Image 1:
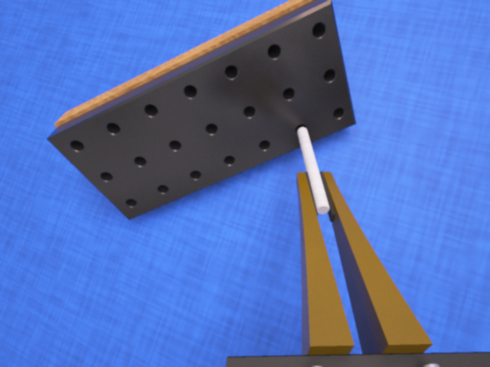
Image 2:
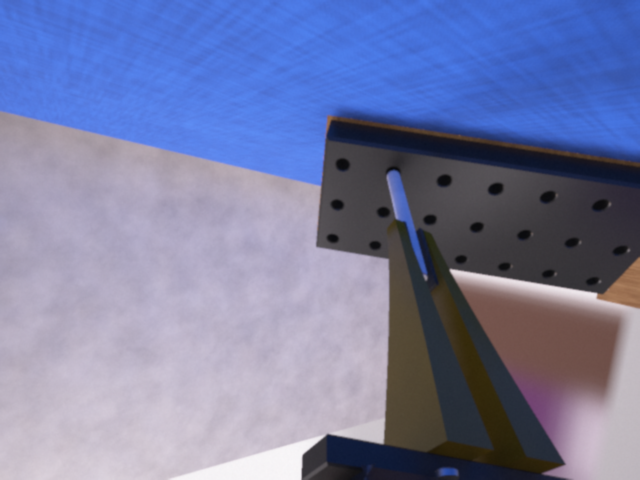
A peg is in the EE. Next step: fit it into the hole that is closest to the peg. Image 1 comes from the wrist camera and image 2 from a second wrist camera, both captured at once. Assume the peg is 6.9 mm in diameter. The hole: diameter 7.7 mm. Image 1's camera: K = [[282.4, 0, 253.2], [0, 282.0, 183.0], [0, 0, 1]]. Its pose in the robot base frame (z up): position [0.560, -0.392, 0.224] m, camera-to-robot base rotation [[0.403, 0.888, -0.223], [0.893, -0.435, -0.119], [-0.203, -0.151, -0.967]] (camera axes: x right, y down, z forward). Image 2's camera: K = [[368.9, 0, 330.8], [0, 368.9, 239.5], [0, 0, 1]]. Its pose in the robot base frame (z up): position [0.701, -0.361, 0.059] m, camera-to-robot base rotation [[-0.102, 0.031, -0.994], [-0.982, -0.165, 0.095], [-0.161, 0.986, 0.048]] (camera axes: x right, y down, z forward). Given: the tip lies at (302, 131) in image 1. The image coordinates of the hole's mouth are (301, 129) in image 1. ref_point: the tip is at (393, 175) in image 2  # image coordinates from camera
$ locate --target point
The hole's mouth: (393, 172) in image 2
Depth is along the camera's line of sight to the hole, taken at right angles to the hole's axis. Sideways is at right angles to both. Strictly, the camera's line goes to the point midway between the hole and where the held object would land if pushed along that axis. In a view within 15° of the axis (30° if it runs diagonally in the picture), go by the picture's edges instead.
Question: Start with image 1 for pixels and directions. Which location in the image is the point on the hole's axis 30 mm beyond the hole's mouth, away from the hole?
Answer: (313, 150)
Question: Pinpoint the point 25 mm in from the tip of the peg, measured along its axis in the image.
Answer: (307, 151)
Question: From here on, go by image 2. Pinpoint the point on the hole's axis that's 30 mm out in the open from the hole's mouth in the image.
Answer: (392, 206)
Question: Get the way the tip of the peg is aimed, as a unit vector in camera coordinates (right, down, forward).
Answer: [-0.01, -0.67, 0.75]
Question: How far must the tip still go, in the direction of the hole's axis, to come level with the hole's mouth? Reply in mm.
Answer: 2.6 mm
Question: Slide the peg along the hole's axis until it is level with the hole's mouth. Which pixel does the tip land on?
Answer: (393, 173)
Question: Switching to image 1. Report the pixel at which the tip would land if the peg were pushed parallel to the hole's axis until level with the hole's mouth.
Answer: (301, 129)
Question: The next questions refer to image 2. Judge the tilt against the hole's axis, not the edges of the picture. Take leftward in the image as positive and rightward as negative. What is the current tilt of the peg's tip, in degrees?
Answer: 9°
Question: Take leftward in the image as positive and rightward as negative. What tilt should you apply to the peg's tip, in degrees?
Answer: -9°
